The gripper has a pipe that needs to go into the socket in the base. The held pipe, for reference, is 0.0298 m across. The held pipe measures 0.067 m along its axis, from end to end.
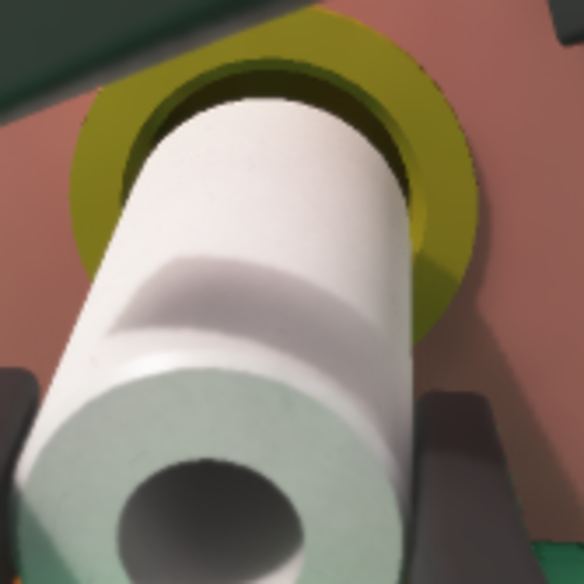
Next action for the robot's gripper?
It's lined up and straight, so guide it straight in.
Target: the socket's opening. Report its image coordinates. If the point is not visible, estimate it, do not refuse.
(273, 209)
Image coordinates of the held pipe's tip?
(268, 238)
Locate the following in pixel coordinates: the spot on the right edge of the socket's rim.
(408, 236)
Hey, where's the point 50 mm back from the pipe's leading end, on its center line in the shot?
(230, 441)
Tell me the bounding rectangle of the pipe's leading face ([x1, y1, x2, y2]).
[128, 99, 409, 367]
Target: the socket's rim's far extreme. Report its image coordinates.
(250, 334)
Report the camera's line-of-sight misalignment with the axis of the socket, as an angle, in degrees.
19 degrees
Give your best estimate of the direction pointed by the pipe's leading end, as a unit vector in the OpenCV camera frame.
[-0.01, -0.45, 0.90]
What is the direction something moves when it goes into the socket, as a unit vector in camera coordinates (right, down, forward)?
[-0.01, -0.45, 0.90]
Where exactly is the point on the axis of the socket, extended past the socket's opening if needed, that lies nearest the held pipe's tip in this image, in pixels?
(268, 236)
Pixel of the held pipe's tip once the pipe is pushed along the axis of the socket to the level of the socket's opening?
(273, 210)
